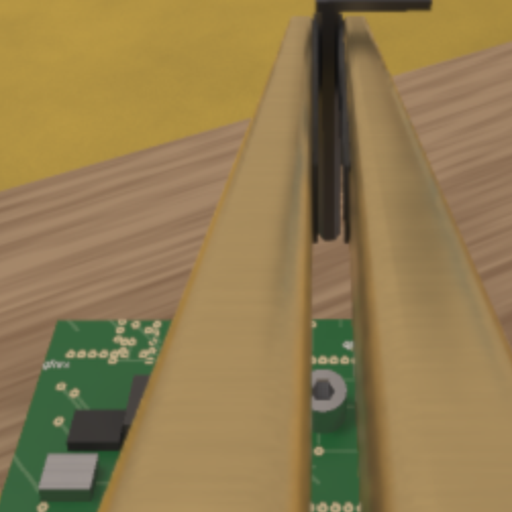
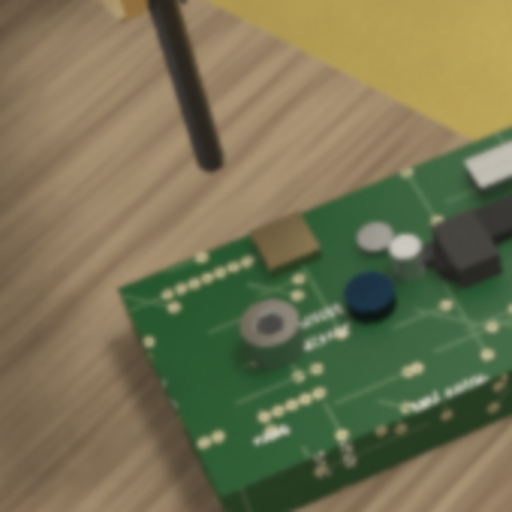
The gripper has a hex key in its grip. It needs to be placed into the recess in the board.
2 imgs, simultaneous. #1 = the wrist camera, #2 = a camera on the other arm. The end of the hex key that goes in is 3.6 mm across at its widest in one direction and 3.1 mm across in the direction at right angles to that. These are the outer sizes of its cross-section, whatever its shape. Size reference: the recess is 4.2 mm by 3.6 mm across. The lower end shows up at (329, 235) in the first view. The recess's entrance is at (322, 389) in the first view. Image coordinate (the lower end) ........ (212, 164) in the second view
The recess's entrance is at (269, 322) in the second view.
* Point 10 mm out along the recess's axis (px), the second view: (255, 275)
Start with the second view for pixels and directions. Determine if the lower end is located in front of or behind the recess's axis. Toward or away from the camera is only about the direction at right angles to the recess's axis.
In front
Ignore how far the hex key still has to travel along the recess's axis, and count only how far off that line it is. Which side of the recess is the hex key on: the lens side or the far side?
the lens side
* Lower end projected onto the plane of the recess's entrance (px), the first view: (330, 385)
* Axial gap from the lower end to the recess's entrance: 33 mm
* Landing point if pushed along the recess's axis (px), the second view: (262, 330)
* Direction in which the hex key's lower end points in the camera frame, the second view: [0.07, 0.55, 0.83]
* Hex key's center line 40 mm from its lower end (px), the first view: (327, 18)
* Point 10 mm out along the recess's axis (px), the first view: (322, 345)
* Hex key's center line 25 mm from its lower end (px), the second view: (166, 12)
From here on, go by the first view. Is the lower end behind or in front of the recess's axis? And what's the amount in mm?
Behind, 1 mm
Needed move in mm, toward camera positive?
1 mm
